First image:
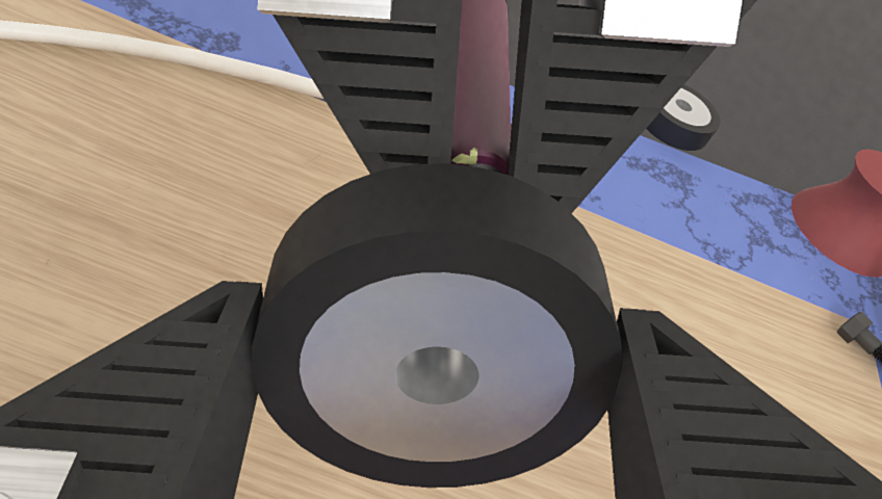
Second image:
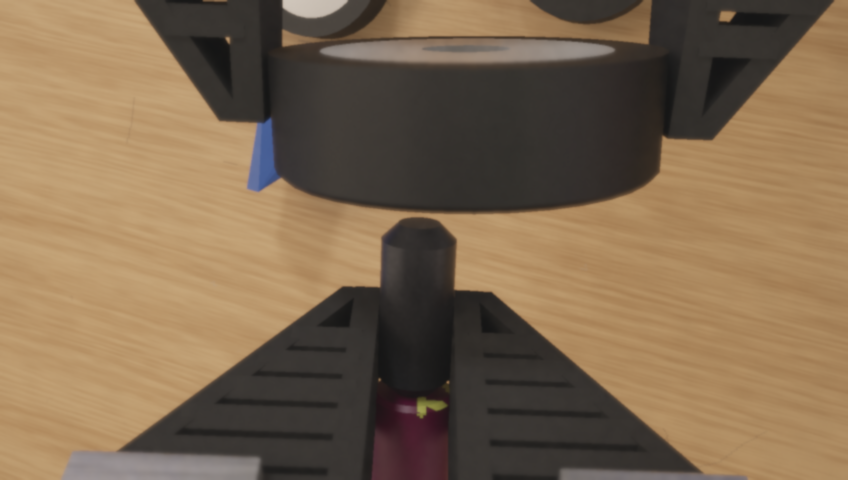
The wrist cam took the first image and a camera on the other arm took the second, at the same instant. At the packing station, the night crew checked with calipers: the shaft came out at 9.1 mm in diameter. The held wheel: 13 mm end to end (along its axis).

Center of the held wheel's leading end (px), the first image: (437, 300)
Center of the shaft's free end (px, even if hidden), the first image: (476, 271)
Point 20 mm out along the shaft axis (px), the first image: (473, 380)
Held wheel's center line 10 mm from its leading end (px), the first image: (437, 356)
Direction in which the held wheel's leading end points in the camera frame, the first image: [0.00, -0.63, 0.78]
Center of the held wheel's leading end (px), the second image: (465, 165)
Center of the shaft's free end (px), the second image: (419, 222)
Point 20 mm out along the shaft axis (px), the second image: (426, 50)
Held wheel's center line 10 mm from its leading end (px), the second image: (465, 78)
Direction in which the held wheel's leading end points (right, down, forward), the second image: [0.01, 0.96, 0.30]
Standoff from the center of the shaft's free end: 7 mm
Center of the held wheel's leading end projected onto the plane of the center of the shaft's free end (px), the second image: (462, 226)
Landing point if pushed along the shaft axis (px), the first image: (440, 264)

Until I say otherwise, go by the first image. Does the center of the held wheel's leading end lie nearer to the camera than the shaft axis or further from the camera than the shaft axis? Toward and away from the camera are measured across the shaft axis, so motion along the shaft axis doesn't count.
Nearer

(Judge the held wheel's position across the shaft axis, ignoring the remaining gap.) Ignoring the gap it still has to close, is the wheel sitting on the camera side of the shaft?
Yes

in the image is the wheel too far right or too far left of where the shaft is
too far left

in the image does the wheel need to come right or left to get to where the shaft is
right

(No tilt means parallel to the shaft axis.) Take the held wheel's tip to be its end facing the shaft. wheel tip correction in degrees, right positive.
3

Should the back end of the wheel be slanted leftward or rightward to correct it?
It should be slanted leftward.

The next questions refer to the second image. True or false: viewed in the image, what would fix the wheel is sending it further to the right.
False

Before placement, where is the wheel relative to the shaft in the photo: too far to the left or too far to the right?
It's too far to the right.
